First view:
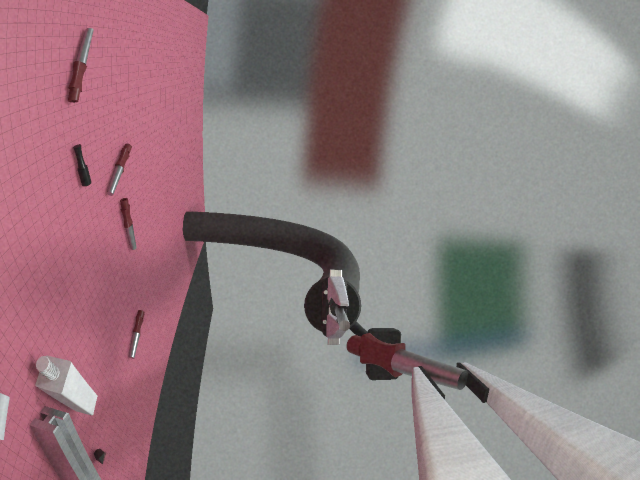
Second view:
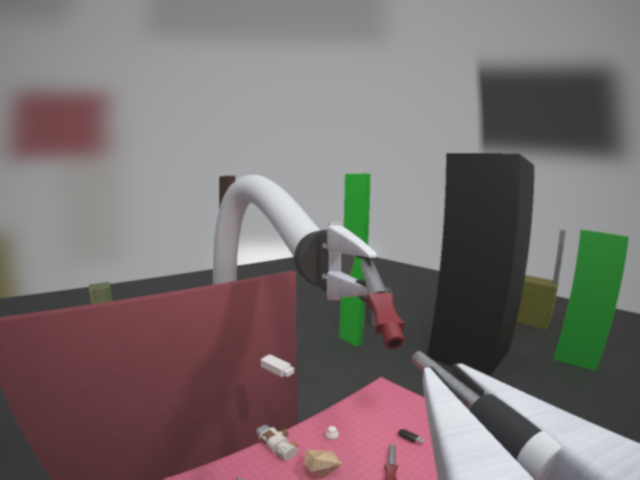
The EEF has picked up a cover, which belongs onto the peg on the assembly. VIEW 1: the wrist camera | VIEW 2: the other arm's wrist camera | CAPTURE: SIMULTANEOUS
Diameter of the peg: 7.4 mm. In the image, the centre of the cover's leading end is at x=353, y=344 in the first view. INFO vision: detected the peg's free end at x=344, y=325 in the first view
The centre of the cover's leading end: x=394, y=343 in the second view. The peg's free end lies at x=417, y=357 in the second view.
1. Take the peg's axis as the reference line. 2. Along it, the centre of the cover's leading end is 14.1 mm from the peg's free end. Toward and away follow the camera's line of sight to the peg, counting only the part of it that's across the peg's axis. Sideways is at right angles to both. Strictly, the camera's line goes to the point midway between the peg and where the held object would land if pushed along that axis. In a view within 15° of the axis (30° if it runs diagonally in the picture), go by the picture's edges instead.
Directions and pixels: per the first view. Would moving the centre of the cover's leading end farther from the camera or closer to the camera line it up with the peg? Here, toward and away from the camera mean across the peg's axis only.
closer
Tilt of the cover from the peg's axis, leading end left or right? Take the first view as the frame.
left
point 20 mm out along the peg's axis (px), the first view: x=347, y=333
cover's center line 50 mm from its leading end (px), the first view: x=414, y=365
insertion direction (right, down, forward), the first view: [0.00, 0.04, 1.00]
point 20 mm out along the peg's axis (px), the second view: x=404, y=346
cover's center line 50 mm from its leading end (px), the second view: x=375, y=288
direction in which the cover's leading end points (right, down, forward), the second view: [0.09, 0.52, -0.85]
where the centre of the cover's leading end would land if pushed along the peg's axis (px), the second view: x=404, y=351
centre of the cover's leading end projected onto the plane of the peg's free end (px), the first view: x=351, y=338
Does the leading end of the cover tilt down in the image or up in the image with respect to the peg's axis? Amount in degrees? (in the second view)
down, 24°
